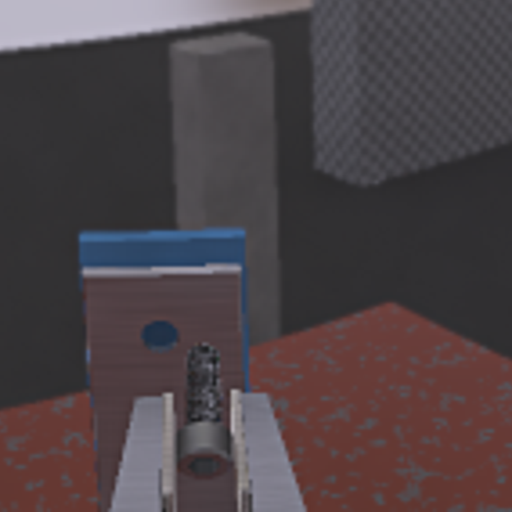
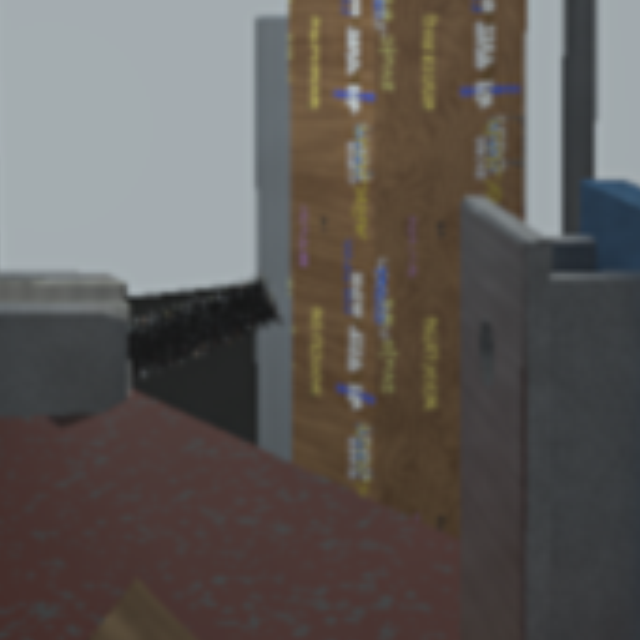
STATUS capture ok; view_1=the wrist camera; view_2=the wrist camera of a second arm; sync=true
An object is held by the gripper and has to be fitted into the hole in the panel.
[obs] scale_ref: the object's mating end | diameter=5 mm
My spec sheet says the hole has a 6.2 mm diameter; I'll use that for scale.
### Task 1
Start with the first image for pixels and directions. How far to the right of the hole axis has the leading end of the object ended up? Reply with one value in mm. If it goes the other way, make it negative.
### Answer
7
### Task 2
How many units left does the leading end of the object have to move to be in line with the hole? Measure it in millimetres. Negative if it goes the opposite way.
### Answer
7
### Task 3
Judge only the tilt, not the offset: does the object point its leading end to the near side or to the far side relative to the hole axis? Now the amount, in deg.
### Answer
near side, 21°
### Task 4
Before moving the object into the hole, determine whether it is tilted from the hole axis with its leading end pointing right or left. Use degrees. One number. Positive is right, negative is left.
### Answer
1
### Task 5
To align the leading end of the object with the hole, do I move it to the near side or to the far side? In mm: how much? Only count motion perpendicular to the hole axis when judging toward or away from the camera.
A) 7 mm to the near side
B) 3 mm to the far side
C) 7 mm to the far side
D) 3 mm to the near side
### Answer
C
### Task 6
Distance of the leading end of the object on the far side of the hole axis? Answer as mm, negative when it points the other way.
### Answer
-7
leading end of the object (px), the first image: x=203, y=354
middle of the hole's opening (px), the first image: x=160, y=336
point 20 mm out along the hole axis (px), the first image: x=158, y=395
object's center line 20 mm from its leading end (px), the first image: x=203, y=460
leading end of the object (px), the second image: x=273, y=296
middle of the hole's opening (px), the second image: x=486, y=351
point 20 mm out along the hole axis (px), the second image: x=255, y=354
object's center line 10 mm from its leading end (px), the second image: x=161, y=340
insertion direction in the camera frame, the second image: [1.00, -0.02, -0.05]
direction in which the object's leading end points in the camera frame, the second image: [0.92, -0.37, -0.11]
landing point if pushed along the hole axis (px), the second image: x=504, y=294
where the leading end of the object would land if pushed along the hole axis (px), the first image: x=200, y=301
